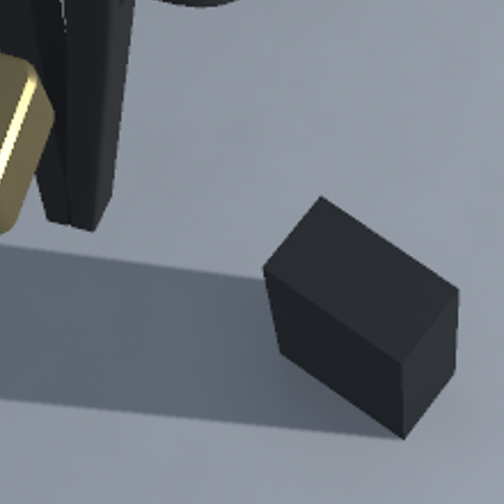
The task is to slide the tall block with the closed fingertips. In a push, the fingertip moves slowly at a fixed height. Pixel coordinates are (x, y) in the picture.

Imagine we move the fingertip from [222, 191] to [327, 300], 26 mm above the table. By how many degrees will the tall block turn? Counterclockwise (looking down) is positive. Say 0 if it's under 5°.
0
